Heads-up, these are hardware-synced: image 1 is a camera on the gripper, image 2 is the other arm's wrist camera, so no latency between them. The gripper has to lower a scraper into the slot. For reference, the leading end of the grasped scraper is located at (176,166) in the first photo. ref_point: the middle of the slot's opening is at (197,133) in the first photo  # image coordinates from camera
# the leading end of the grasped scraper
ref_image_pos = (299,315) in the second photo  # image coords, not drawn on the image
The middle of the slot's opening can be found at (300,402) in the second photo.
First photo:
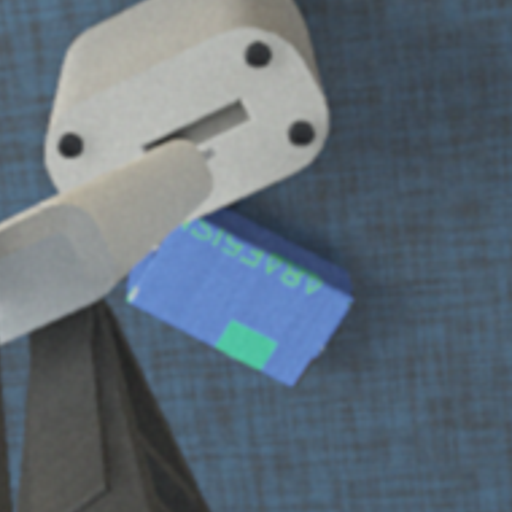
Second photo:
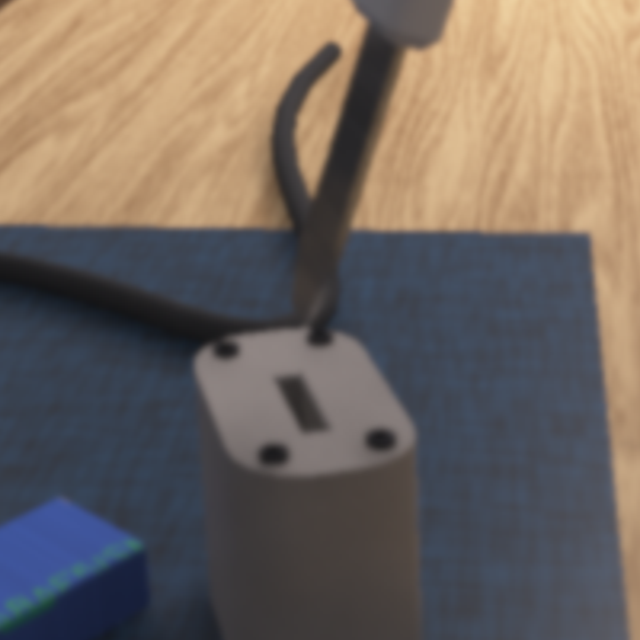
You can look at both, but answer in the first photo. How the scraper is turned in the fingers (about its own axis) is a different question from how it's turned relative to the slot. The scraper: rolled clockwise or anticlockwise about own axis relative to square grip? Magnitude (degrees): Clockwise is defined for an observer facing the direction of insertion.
clockwise, 11.3 deg
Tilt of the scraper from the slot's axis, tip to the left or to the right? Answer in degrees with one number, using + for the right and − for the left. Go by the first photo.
8.3
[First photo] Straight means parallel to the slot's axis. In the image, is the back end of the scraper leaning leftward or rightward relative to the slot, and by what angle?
Leftward, 8.3°
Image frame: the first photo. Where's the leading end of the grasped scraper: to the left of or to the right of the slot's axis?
left
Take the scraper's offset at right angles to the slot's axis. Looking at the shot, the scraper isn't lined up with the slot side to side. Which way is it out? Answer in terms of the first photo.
Left
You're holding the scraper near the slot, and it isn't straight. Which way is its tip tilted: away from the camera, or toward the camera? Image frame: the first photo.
away
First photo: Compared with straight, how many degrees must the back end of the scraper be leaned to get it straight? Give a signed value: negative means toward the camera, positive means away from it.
+17.5°
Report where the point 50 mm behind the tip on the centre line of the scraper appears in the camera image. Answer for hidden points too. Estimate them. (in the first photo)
(110,209)
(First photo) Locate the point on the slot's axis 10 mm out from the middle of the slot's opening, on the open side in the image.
(198,159)
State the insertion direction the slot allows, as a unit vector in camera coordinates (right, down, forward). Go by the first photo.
[0.12, -0.28, 0.95]
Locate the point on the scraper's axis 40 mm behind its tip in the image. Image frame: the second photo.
(383,44)
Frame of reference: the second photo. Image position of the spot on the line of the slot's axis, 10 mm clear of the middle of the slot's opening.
(297,336)
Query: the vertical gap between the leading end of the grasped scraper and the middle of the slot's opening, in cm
1.2 cm
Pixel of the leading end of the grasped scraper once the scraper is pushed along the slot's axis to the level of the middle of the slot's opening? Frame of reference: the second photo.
(302,391)
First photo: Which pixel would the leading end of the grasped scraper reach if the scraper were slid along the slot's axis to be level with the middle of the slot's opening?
(176,136)
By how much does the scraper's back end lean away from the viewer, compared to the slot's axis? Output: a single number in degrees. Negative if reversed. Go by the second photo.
3.6
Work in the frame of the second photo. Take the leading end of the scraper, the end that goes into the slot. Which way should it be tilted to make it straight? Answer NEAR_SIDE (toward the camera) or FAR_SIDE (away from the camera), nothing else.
FAR_SIDE
